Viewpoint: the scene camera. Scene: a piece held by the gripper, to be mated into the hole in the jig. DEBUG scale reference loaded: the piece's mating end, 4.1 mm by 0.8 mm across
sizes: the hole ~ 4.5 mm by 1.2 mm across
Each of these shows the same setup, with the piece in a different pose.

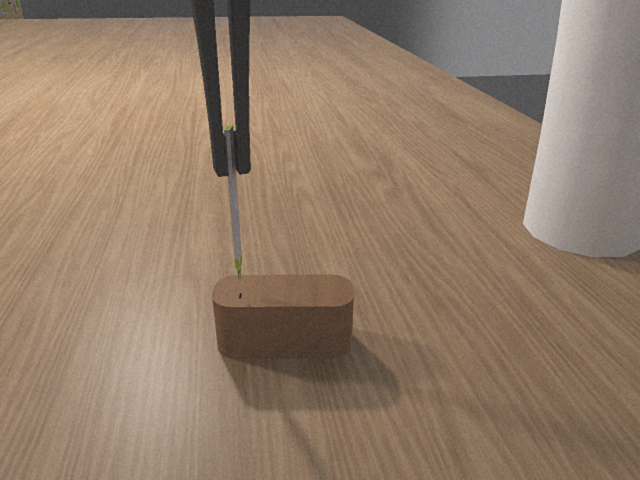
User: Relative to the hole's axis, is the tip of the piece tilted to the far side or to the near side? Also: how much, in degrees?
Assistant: 1 degree to the near side

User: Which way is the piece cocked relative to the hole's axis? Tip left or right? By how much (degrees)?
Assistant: 0 degrees

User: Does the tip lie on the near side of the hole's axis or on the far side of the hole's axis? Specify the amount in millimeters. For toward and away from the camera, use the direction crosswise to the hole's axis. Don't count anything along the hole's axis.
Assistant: 1 mm to the far side

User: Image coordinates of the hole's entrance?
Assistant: [240, 295]

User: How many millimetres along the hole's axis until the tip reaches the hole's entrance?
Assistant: 8 mm

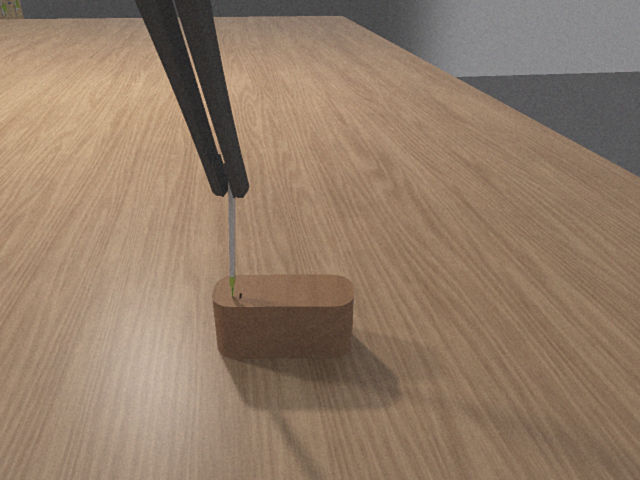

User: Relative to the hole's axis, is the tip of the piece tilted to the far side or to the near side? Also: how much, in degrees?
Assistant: 0 degrees

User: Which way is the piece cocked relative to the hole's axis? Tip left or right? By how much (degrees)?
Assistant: 4 degrees left

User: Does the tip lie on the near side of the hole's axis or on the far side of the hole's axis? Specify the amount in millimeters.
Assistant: 1 mm to the near side

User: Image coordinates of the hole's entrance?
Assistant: [240, 295]

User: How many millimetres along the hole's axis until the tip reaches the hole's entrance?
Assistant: 0 mm
